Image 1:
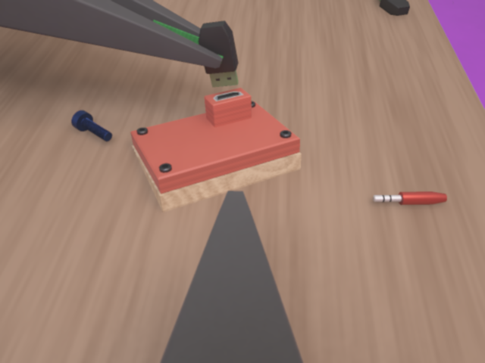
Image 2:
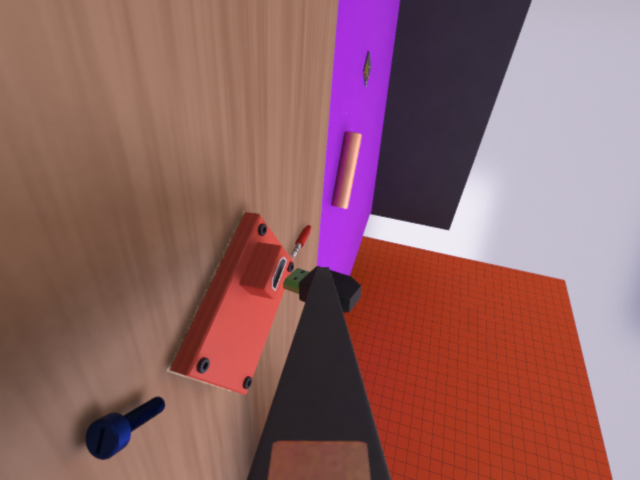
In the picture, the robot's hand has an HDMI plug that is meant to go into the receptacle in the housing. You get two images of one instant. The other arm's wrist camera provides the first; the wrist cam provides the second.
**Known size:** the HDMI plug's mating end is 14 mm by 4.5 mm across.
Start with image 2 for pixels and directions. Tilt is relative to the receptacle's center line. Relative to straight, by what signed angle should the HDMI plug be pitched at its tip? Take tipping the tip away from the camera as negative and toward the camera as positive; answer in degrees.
+3°
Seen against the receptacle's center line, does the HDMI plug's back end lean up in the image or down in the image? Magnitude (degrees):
8 degrees down
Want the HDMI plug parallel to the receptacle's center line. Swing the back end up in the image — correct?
yes
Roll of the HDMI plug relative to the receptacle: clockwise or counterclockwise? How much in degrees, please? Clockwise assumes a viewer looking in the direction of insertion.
34 degrees clockwise
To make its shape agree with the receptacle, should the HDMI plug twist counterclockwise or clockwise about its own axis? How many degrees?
34 degrees counterclockwise
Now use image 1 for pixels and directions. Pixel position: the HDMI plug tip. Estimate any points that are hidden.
x=225, y=84
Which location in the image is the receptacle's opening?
x=227, y=95
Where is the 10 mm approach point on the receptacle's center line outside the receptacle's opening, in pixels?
x=226, y=78
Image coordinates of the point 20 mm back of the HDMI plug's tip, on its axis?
x=218, y=48
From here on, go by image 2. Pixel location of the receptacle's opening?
x=278, y=272
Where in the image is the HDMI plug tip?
x=291, y=276
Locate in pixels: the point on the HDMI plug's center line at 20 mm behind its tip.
x=329, y=289
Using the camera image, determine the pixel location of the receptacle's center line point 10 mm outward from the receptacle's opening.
x=297, y=276
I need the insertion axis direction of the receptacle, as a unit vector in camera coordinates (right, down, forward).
[-0.93, -0.12, 0.35]
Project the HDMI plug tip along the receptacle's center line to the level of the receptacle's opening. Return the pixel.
x=278, y=274
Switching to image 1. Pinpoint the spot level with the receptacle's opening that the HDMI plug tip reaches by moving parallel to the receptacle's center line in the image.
x=226, y=96
